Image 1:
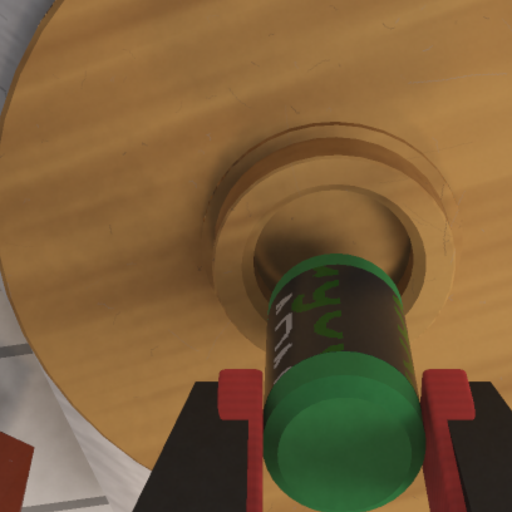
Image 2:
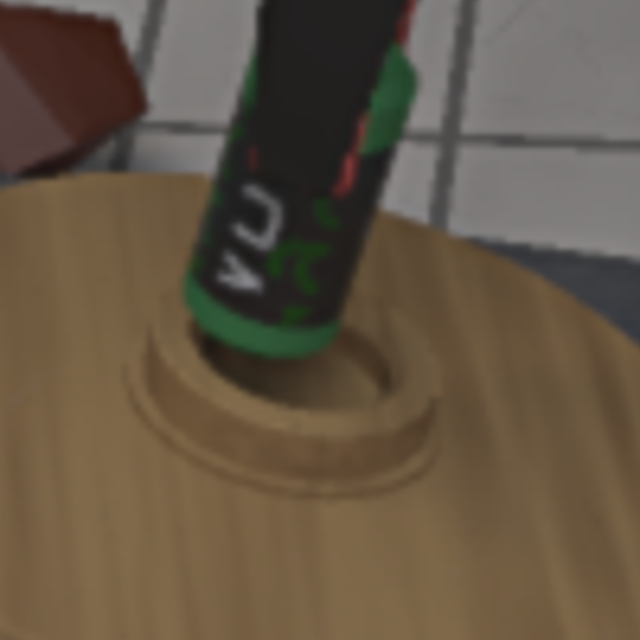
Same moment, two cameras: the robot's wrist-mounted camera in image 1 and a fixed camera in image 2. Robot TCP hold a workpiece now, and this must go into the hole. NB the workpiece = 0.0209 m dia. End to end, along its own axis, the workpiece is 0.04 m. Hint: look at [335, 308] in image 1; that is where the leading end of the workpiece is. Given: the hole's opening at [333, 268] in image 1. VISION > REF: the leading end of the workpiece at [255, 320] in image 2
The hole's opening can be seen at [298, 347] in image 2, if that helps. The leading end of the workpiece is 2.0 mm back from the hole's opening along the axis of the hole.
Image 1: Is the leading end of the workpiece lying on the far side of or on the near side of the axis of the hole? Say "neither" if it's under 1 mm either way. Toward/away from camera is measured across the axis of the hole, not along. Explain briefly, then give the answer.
Image 1: leading end at [335, 308], hole at [333, 268]
Image 2: leading end at [255, 320], hole at [298, 347]
Let g be the gap along the axis, d the offset away from image 1's camera, and s the offset to the right in image 1
s ≈ -0.4 mm
In image 1 it looks 6.3 mm out along the axis: 0.48 g + 0.88 d = 6.3
In image 2 it looks 1.9 mm out along the axis: 0.85 g - 0.53 s = 1.9
Solving: g = 2.0 mm, d = 6.1 mm
=> far side
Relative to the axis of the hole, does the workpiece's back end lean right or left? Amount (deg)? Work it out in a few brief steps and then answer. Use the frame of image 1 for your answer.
Leading end at [335, 308]
30 mm back along its center line: [341, 412]
If it were straight, that would be at [345, 423]
The difference has a component of 2.5 px left
At about 7.49 px/mm, that's 2.5 / 7.49 = 0.3 mm
Its back end leans asin(0.3 / 30) = 1° that way, so its leading end points right
=> left, 1°
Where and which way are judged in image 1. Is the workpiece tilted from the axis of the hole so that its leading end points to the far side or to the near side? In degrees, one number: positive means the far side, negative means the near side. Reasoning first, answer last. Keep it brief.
If it were straight, the workpiece would be seen about 31° from end-on
It's seen about 27° from end-on
Its back end leans 31 - 27 = 4° to the near side, so its leading end points to the far side
=> +4
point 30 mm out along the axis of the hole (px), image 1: [343, 376]
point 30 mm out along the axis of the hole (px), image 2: [349, 143]
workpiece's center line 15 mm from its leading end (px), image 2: [287, 221]
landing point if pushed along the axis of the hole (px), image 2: [252, 333]
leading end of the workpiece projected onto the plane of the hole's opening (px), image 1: [334, 302]
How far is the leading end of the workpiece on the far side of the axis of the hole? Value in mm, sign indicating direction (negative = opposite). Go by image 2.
+0.4
